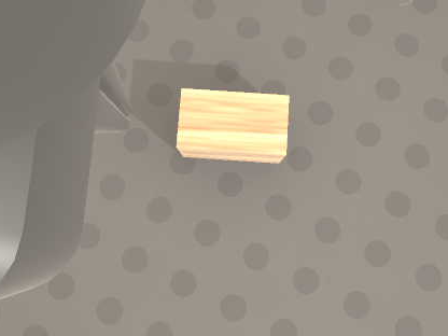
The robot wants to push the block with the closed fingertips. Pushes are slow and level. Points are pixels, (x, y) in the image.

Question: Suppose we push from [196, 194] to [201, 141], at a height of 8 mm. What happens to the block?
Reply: It slides, and turns clockwise by about 30° (seen from above).

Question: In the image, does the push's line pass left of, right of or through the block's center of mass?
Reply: Left of it

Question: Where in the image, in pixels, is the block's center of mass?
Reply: [233, 128]

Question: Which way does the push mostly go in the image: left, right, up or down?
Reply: up
